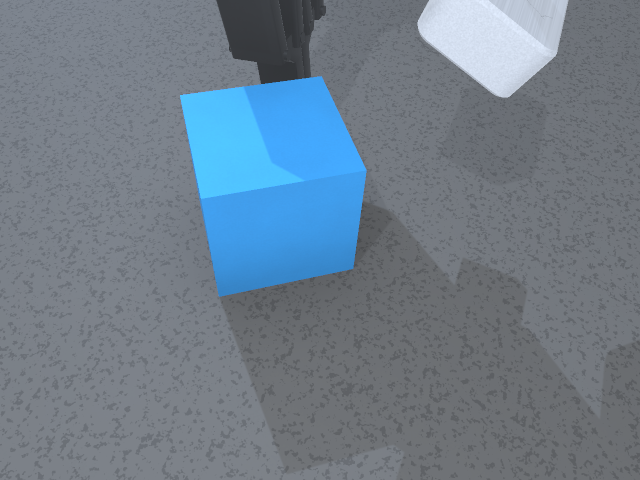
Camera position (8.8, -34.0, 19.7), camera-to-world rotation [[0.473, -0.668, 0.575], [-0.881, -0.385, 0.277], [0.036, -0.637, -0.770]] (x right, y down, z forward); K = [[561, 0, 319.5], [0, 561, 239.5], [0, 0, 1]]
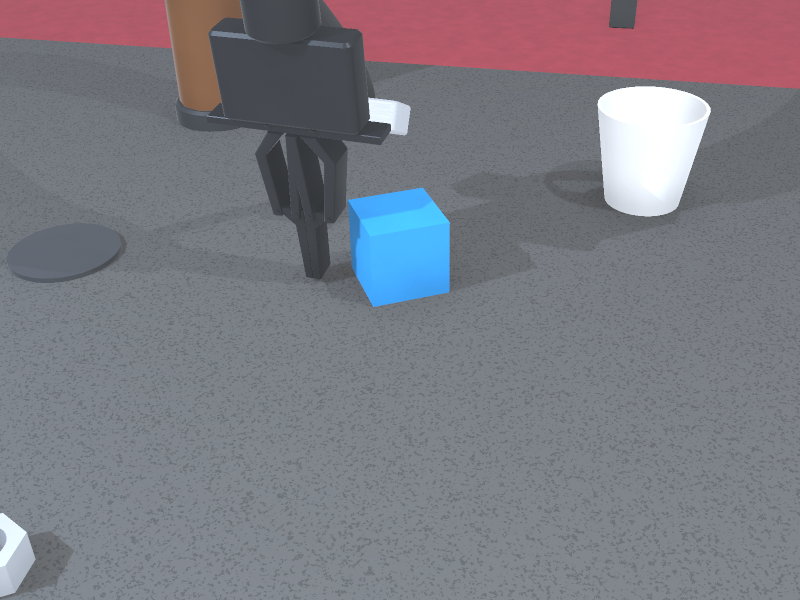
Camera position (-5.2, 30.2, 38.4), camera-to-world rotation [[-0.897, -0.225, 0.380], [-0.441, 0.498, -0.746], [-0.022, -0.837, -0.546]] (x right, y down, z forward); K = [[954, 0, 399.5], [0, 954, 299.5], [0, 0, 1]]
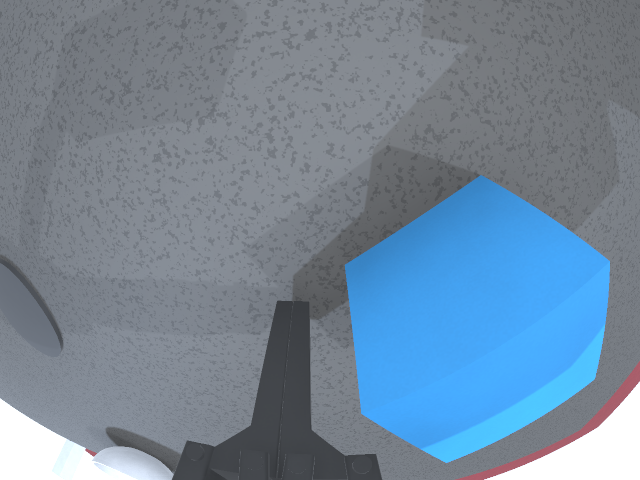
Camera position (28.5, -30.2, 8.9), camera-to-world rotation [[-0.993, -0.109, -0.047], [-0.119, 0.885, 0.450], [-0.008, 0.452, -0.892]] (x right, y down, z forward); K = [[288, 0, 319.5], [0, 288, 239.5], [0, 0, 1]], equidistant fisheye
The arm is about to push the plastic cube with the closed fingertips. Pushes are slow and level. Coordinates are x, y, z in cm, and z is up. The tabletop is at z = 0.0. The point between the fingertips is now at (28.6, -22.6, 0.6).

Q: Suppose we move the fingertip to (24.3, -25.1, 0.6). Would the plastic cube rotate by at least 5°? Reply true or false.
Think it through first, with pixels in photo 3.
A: The push goes from (294, 319) to (419, 275).
In photo 3, it goes mostly right.
The center of mass is at (476, 326). Projected to the push's height, it's at (452, 284).
The push's line passes above the center of mass.
Pushing right, above the center of mass, turns it clockwise.
Answer: true
